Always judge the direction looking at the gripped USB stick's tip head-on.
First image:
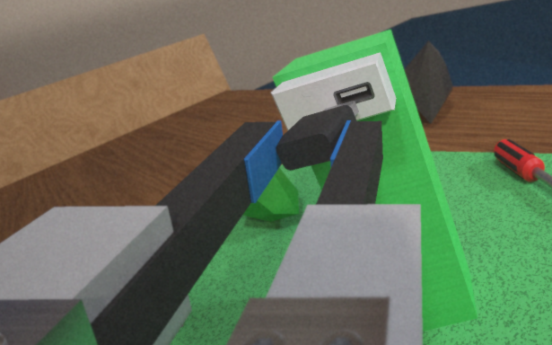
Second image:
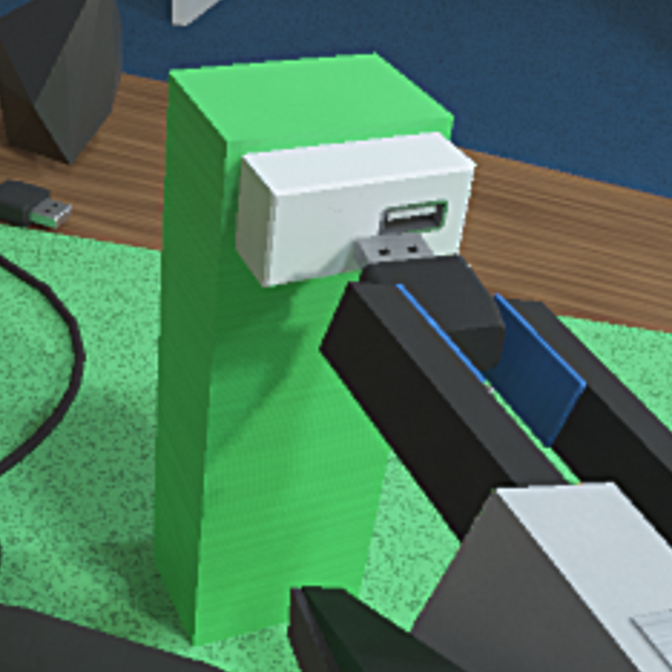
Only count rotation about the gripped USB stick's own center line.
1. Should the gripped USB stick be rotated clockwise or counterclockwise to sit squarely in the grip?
counterclockwise

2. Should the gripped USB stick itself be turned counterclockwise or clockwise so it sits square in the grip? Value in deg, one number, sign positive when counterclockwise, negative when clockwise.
19
